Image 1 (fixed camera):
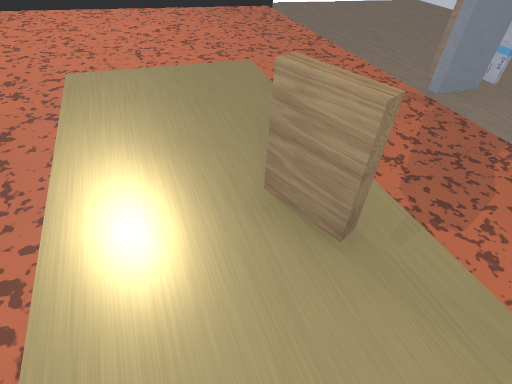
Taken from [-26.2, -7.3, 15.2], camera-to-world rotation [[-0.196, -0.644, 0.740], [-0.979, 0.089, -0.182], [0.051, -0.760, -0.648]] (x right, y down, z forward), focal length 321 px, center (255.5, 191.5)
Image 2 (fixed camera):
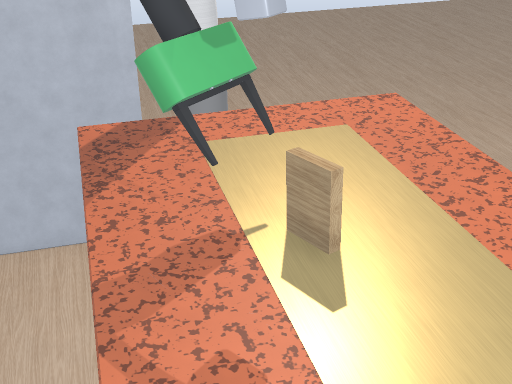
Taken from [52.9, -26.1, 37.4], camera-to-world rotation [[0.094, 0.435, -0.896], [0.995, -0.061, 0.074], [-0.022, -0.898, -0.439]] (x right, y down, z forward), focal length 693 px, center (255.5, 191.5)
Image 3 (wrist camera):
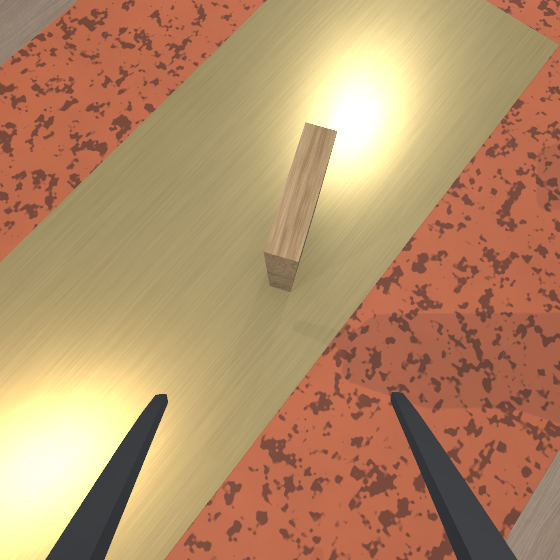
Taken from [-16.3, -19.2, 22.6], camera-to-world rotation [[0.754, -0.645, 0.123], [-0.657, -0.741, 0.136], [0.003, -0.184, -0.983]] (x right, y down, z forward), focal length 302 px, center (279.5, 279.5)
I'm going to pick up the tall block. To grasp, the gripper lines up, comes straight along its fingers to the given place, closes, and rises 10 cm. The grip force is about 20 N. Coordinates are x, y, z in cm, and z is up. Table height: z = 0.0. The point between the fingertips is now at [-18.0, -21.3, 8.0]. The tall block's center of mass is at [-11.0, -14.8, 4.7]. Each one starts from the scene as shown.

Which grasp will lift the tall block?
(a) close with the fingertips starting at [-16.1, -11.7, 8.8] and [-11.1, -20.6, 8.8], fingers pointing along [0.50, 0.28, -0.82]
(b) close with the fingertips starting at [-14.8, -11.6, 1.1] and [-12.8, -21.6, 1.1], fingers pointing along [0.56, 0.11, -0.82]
(a)

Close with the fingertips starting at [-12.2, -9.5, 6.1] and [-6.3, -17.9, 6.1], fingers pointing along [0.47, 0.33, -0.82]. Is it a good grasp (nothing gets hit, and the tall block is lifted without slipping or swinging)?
Yes.

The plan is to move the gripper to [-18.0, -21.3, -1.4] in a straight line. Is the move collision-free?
No

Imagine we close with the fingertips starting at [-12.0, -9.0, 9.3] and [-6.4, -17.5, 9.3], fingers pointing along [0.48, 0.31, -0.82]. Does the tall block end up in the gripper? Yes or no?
Yes

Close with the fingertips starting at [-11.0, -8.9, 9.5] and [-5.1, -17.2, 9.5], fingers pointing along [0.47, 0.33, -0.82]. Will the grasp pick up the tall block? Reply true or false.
false

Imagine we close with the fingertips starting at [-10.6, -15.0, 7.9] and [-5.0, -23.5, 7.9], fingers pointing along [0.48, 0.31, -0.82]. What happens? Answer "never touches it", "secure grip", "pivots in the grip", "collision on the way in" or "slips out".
collision on the way in

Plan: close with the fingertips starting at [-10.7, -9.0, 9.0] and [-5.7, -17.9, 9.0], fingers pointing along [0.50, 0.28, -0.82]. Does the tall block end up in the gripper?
Yes.

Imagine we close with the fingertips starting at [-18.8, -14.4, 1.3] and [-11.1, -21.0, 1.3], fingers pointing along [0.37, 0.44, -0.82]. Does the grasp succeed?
No

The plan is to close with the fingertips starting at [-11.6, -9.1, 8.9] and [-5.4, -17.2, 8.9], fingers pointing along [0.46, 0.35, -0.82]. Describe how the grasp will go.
It's held firmly, and lifts cleanly.

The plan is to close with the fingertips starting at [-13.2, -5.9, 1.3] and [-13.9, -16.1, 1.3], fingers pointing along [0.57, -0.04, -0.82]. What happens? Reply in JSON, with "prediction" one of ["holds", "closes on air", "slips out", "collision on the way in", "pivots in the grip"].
{"prediction": "collision on the way in"}

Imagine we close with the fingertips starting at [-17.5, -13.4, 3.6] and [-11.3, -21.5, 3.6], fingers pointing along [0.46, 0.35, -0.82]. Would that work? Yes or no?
No
